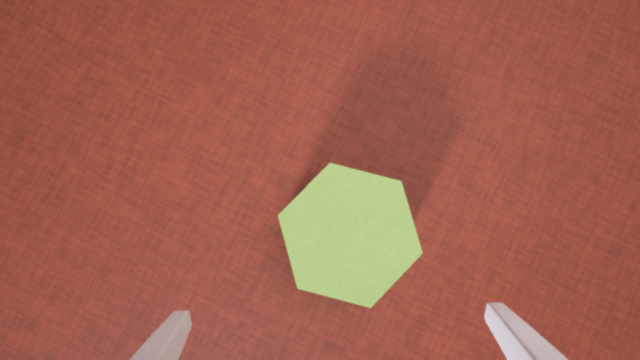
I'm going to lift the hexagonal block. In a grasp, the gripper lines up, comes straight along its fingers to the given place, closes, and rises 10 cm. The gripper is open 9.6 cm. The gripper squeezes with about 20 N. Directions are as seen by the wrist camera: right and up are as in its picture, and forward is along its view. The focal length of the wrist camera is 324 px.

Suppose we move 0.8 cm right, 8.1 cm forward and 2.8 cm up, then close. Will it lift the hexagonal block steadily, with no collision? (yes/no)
yes

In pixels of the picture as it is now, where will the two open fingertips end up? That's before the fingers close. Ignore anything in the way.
(260, 209) and (427, 205)

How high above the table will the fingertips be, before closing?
2.8 cm

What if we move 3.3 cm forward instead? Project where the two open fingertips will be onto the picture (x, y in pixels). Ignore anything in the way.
(221, 284) and (445, 278)

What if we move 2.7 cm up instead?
(191, 233) and (486, 226)

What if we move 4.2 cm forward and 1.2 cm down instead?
(228, 305) and (438, 299)

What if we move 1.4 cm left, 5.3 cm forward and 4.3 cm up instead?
(205, 182) and (401, 177)

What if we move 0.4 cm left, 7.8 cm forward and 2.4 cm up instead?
(238, 217) and (407, 212)

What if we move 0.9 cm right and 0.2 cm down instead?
(217, 325) and (512, 317)

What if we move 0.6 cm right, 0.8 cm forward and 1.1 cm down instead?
(217, 339) and (492, 332)
